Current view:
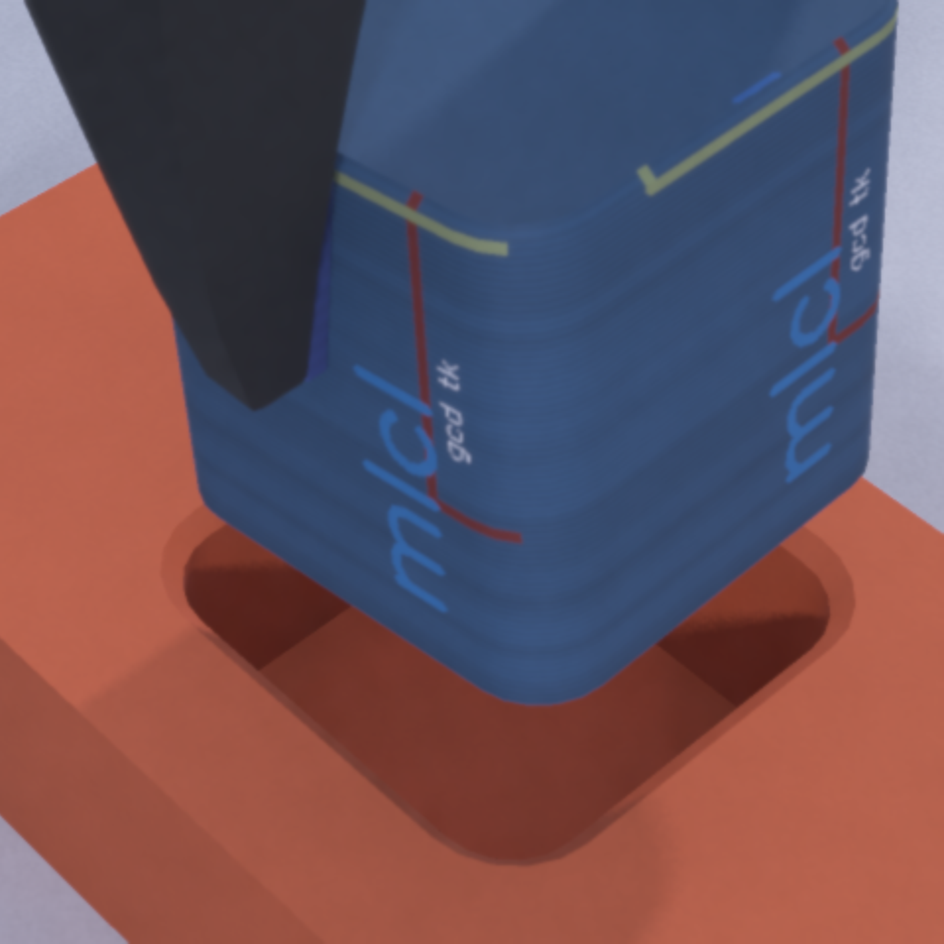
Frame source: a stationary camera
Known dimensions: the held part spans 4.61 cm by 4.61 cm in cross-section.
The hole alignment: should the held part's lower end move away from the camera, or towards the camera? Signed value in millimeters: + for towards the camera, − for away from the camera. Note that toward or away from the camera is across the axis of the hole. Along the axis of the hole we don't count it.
-1
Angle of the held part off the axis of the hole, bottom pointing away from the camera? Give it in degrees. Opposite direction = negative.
-6
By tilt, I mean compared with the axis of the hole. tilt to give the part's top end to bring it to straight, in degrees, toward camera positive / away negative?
+6°
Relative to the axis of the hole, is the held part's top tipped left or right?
left
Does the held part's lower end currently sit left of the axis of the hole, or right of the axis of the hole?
right
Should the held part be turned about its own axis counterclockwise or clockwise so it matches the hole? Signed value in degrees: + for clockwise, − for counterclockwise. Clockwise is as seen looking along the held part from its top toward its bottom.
1
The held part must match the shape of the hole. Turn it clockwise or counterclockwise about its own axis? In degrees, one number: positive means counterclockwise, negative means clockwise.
-1
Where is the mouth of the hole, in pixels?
(507, 577)
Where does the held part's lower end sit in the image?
(530, 473)
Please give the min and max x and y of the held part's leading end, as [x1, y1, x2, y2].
[181, 266, 886, 727]
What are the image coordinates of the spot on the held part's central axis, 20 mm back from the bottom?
(522, 293)
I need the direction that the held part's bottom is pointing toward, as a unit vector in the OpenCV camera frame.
[0.09, 0.76, 0.64]
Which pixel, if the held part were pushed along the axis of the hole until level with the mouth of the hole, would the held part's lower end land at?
(517, 586)
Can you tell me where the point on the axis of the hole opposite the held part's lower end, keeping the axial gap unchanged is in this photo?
(519, 464)
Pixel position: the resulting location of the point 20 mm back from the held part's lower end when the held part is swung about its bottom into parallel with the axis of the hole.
(549, 310)
